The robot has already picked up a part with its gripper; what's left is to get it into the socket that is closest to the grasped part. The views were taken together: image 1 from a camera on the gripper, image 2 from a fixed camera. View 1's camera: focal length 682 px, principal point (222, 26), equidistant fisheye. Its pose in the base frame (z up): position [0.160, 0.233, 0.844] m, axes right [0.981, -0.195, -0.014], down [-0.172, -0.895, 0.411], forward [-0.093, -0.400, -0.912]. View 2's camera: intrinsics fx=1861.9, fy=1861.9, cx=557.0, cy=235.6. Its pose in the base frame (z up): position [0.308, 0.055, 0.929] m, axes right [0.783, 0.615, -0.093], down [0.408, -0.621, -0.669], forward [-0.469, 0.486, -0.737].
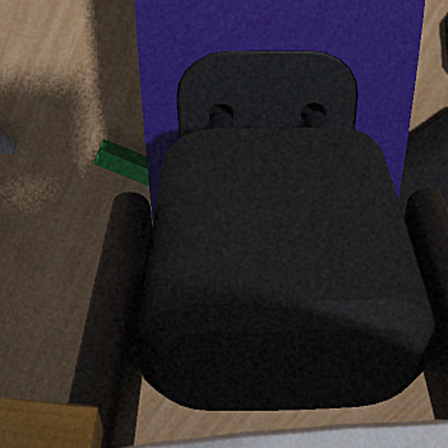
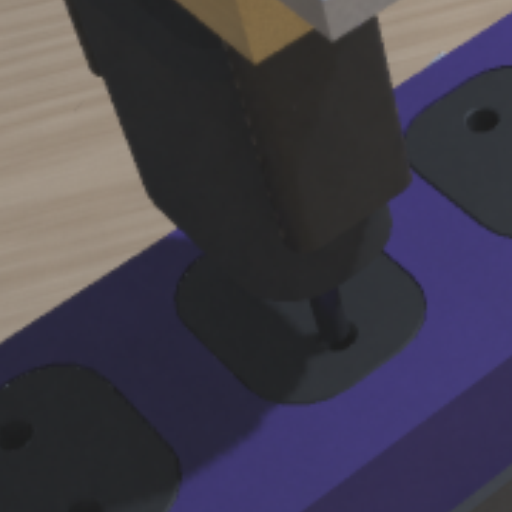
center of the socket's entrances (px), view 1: (267, 115)
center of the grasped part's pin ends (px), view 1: (268, 119)
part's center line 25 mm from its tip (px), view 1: (275, 195)
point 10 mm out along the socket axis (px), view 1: (269, 142)
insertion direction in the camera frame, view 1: [0.01, -0.41, 0.91]
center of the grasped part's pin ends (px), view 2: (296, 297)
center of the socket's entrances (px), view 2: (299, 300)
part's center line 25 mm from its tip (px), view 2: (260, 180)
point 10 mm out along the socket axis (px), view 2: (285, 255)
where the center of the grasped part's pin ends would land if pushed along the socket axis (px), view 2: (298, 302)
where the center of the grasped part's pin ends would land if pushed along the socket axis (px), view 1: (268, 116)

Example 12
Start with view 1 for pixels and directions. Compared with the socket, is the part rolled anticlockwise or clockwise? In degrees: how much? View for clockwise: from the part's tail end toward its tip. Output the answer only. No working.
0.0°

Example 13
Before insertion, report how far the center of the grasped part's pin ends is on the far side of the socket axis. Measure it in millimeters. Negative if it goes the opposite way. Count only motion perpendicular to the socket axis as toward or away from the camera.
0

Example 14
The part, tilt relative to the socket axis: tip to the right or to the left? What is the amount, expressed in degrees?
0.0°

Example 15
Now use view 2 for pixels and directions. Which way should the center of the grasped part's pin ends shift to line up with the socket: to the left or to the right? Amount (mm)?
0 mm
